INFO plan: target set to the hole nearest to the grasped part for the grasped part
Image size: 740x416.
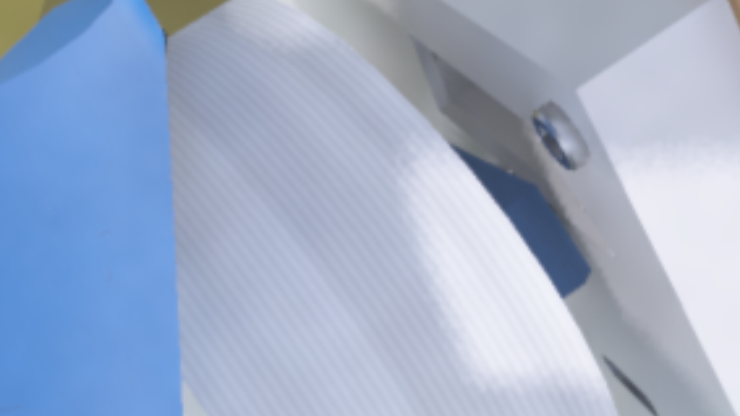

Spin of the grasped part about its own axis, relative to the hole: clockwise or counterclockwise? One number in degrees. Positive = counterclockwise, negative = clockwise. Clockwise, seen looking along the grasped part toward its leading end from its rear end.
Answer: 2.5
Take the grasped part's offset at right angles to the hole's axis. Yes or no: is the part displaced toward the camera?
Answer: No
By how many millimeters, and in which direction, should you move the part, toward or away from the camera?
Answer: 5.2 mm toward the camera
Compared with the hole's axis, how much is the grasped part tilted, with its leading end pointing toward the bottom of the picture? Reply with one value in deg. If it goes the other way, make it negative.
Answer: 0.4
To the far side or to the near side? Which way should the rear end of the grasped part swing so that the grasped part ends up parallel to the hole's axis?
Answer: Far side
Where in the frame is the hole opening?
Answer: (490, 126)
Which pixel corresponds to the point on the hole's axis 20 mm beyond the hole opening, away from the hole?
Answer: (275, 271)
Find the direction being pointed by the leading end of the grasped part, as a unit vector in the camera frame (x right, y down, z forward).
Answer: [0.82, -0.54, 0.18]
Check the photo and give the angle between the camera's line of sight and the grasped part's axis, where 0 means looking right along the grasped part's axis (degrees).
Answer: 72.1
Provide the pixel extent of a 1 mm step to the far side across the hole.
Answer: 2.3
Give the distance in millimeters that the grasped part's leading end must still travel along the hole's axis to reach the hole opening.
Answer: 2.1 mm
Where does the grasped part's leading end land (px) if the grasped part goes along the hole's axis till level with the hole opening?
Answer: (509, 173)
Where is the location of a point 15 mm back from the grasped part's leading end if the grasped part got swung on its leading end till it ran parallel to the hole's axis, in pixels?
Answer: (333, 292)
